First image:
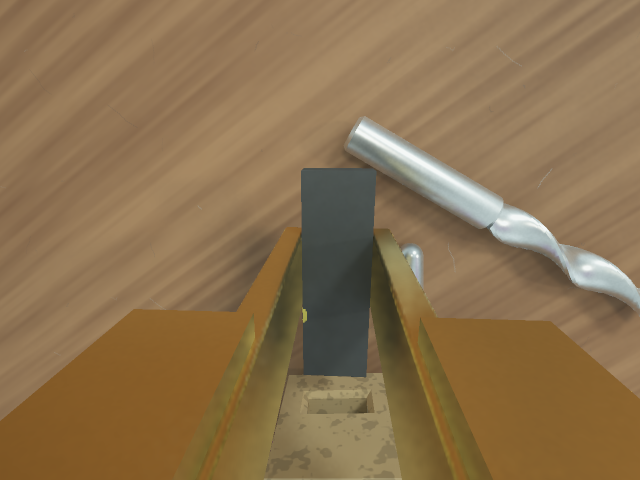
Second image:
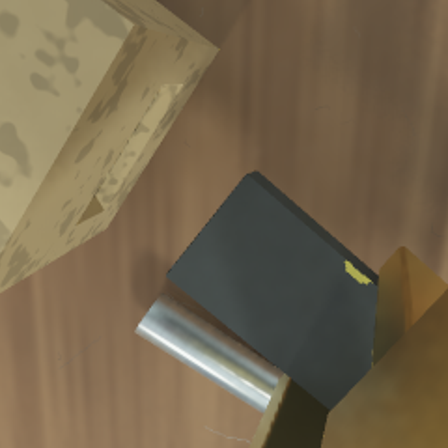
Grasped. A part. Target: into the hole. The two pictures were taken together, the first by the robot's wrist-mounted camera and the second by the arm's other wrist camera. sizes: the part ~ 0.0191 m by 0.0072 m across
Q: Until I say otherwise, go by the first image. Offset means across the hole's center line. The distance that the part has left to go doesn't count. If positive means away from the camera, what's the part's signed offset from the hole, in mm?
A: -5 mm
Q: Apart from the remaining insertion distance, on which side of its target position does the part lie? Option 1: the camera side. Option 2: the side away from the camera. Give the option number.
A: 1
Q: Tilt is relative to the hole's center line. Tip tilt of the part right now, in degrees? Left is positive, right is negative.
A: +4°
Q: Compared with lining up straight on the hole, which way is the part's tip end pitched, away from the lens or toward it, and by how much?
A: Away from the lens, 5°
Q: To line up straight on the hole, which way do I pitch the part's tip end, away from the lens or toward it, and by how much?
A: Toward the lens, 5°
